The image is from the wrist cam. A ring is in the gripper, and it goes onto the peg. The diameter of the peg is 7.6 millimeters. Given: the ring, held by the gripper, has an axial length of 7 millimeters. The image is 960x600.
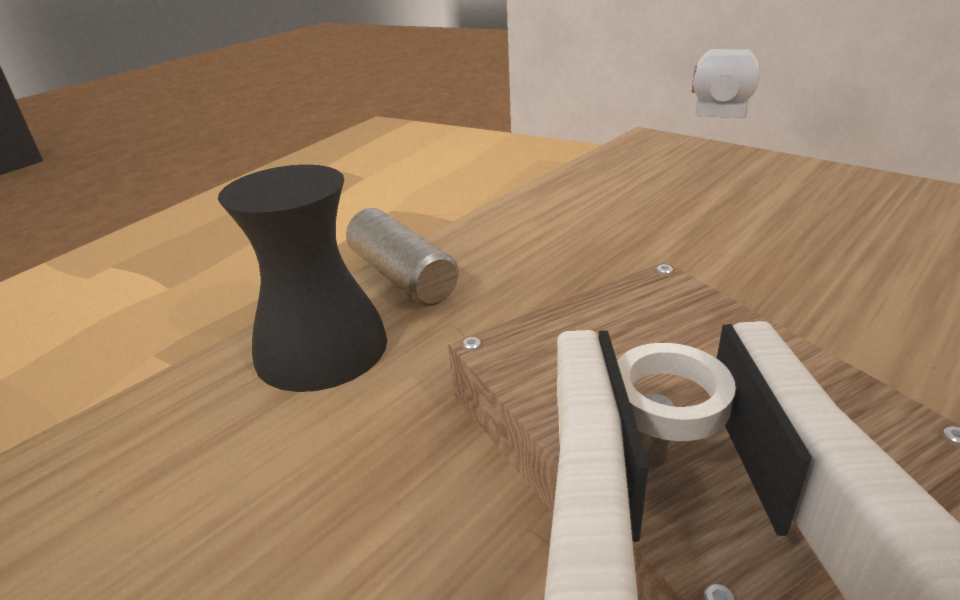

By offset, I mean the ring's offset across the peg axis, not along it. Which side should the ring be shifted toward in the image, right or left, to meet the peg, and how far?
Left, 2.7 mm
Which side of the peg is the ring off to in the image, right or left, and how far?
Right, 2.7 mm
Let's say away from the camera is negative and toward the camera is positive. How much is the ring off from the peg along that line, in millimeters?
-2.1 mm
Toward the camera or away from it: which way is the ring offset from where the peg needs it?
Away
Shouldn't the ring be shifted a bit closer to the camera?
Yes
